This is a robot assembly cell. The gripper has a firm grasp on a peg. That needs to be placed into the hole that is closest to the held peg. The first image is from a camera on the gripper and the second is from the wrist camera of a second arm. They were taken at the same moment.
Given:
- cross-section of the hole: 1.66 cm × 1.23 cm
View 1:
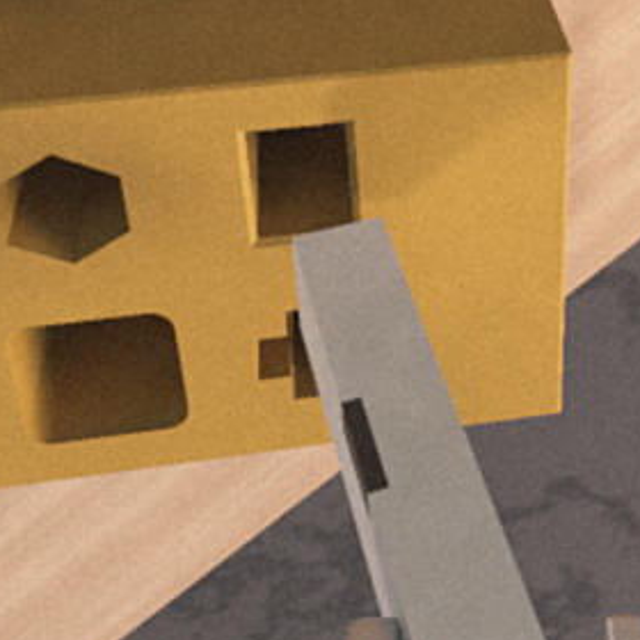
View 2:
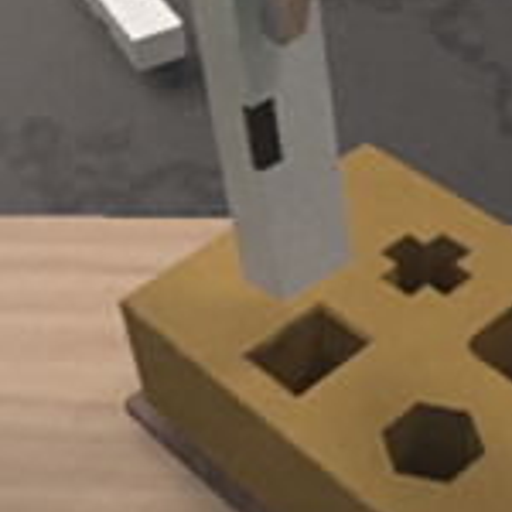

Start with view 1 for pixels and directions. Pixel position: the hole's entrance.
(301, 185)

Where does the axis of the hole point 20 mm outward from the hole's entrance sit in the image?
(306, 298)

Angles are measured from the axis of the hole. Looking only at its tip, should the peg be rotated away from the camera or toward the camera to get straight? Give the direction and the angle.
Away from the camera, 3.9°

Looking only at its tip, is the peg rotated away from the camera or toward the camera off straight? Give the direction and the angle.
Toward the camera, 3.9°

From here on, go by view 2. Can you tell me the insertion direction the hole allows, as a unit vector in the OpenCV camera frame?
[0.02, 0.67, 0.75]

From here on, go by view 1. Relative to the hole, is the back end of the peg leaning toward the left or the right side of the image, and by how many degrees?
Toward the right side, 9.9 degrees

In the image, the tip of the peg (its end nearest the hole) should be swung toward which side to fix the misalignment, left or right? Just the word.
right

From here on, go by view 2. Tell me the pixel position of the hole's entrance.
(309, 348)

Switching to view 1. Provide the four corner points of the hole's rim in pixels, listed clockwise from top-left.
(243, 135), (347, 125), (354, 232), (257, 243)

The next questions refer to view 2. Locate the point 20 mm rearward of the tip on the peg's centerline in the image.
(280, 162)

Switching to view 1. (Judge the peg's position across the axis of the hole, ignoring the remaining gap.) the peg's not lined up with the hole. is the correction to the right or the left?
to the left

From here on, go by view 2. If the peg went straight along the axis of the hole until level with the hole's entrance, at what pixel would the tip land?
(304, 329)

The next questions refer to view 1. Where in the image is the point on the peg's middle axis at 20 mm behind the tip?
(385, 410)

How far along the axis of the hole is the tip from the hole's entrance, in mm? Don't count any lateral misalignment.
14 mm

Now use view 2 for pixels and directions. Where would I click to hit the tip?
(297, 270)

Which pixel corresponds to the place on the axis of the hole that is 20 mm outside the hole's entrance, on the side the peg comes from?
(300, 261)

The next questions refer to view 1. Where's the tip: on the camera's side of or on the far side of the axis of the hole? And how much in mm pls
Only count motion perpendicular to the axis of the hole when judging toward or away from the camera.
2 mm to the far side

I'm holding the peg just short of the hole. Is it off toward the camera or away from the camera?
It's off away from the camera.

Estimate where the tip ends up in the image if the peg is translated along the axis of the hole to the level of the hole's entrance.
(334, 196)

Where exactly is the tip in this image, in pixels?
(340, 273)
